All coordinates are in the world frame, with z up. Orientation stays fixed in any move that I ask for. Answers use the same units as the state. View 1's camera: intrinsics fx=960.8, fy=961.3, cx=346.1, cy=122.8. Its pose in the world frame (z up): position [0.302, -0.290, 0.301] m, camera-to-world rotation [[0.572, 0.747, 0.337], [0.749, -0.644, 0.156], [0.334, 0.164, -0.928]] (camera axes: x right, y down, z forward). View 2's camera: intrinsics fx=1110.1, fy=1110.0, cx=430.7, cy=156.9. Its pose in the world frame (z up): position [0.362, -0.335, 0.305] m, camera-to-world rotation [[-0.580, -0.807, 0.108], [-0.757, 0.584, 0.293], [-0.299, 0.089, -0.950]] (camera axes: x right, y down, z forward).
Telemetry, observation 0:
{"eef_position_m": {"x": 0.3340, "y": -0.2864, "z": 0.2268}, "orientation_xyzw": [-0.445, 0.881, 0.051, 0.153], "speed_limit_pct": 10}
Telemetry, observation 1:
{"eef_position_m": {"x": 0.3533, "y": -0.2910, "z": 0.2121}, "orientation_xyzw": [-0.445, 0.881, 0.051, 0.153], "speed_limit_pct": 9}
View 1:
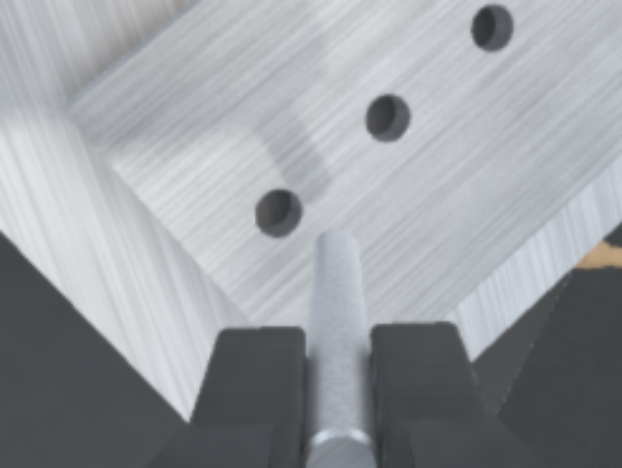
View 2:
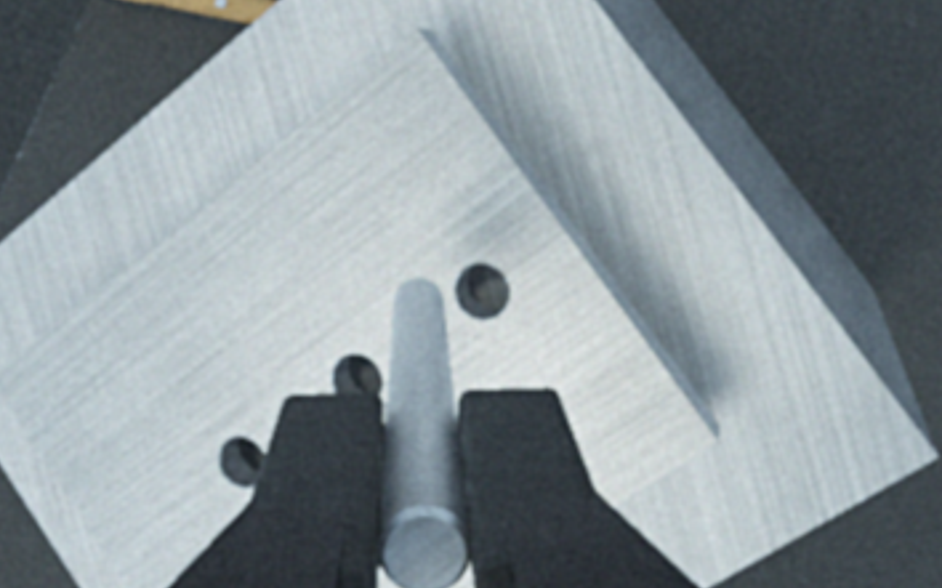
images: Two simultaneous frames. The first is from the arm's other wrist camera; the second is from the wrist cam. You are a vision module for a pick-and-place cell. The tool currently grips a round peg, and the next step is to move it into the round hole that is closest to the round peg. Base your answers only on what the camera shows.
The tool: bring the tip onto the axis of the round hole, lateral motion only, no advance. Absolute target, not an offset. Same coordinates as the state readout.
{"x": 0.3493, "y": -0.2934, "z": 0.2121}

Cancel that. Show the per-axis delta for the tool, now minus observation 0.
{"x": 0.0193, "y": -0.0046, "z": -0.0147}

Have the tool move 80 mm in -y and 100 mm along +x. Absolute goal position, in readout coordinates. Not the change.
{"x": 0.4533, "y": -0.3710, "z": 0.2121}
